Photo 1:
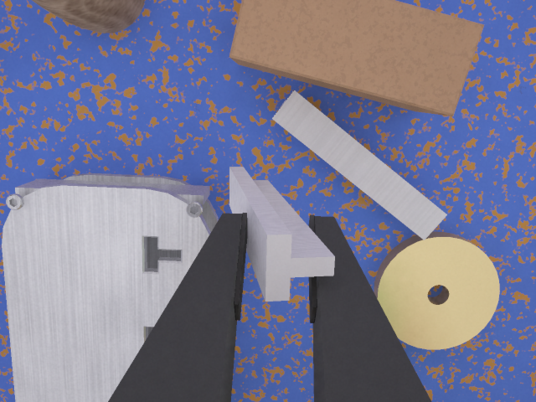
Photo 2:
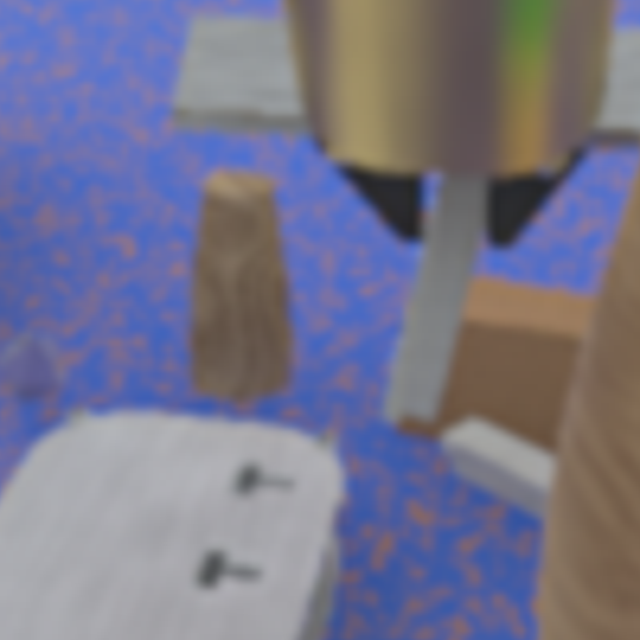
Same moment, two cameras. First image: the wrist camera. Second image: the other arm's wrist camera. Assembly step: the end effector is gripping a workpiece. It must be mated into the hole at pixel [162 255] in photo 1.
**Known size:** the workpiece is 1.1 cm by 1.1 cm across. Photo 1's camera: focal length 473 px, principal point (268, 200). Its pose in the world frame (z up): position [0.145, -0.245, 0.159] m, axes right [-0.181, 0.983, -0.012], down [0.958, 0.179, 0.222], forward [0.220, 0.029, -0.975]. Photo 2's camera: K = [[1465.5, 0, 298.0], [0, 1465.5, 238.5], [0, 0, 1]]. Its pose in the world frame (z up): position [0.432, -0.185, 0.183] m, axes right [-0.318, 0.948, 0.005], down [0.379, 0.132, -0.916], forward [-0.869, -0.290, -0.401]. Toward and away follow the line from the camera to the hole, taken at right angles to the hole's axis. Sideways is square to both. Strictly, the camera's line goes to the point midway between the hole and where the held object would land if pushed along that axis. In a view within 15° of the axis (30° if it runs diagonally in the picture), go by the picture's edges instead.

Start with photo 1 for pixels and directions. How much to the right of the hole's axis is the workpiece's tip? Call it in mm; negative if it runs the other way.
+12
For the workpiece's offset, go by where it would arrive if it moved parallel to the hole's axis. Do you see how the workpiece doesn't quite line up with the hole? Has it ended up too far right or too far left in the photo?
It's ended up too far right.
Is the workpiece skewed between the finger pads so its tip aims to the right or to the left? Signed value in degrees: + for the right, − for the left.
-11.4
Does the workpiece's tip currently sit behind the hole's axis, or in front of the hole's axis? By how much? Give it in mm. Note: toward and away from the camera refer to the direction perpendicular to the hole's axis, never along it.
In front, 33 mm
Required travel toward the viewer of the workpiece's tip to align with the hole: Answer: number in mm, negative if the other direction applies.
-33
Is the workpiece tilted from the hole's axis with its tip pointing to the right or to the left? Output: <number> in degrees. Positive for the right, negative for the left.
-9.5
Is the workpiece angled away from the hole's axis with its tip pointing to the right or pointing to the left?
Left
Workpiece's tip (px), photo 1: (248, 185)
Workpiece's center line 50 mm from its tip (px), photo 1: (283, 240)
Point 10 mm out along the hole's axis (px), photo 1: (154, 267)
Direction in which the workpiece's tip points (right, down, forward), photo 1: [-0.17, -0.23, 0.96]
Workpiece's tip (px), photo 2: (408, 410)
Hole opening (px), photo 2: (264, 479)
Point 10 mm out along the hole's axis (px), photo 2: (264, 436)
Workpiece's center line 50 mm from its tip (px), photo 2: (463, 197)
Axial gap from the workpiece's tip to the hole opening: 5 mm
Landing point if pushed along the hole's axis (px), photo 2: (408, 430)
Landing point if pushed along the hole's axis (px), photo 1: (249, 182)
